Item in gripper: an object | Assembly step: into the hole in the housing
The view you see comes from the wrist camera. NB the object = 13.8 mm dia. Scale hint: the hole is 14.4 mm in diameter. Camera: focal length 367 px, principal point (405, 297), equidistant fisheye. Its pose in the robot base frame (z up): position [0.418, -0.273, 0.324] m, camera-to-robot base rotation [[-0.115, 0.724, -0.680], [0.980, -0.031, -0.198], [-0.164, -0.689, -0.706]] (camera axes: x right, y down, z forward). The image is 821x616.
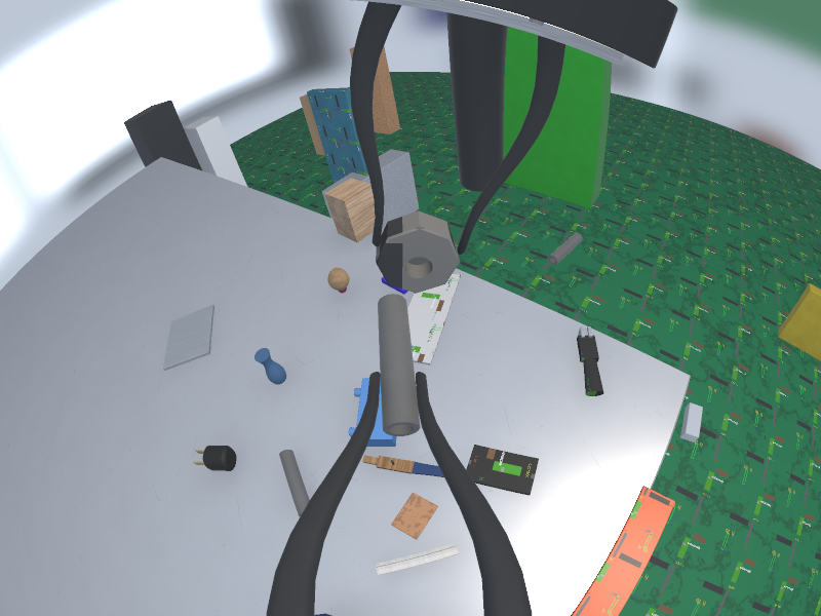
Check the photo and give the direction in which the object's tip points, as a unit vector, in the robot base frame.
[-0.98, -0.19, 0.02]
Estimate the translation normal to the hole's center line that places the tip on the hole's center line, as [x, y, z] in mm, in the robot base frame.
[-2.1, 13.7, -2.7]
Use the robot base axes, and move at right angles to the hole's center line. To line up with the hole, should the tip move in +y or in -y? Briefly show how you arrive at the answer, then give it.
Move right ≈ 14.1 mm, along [-0.15, 0.98, -0.12]
Move away from the camera ≈ 1.0 mm, along [0.05, -0.12, -0.99]
y: 14.1 × 0.98 + 1.0 × -0.12 = 13.7 mm
Answer: +y
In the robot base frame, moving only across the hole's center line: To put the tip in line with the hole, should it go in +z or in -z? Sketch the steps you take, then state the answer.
Move right ≈ 14.1 mm, along [-0.15, 0.98, -0.12]
Move away from the camera ≈ 1.0 mm, along [0.05, -0.12, -0.99]
z: 14.1 × -0.12 + 1.0 × -0.99 = -2.7 mm
Answer: -z
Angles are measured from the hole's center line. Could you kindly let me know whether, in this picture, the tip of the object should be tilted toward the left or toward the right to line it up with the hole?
The tip should be tilted toward the right.
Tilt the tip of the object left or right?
Right
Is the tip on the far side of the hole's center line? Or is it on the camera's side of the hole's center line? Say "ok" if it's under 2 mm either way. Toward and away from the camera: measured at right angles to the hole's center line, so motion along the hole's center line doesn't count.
ok
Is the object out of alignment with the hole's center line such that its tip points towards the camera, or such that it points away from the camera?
Towards
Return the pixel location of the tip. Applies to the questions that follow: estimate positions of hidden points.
(392, 304)
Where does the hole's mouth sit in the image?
(418, 267)
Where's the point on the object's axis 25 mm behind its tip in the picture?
(395, 347)
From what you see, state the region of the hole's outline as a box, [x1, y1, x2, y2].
[405, 257, 432, 278]
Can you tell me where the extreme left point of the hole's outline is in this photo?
(405, 268)
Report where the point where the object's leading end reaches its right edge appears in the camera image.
(406, 303)
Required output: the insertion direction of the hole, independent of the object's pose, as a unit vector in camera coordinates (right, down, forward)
[-0.04, -0.69, 0.72]
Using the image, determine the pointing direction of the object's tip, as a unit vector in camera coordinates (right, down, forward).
[-0.08, -0.72, 0.69]
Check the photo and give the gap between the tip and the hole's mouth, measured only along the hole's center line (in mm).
26.8 mm
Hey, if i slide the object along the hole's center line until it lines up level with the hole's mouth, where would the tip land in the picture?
(391, 267)
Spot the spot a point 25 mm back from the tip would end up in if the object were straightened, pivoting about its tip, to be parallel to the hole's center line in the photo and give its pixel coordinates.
(392, 346)
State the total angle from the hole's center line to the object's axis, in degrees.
3°
